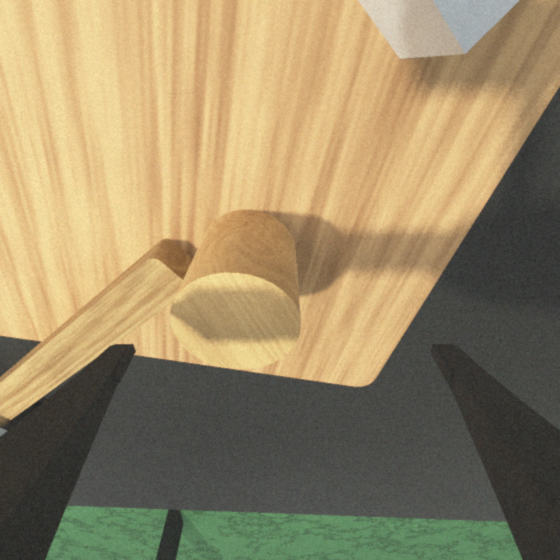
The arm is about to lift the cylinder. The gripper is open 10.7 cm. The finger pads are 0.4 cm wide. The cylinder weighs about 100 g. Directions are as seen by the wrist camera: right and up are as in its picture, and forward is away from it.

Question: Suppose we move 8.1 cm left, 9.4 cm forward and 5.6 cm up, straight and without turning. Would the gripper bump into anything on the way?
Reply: Yes.

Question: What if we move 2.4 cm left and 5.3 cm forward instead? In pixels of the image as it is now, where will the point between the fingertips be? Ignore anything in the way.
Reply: [236, 325]
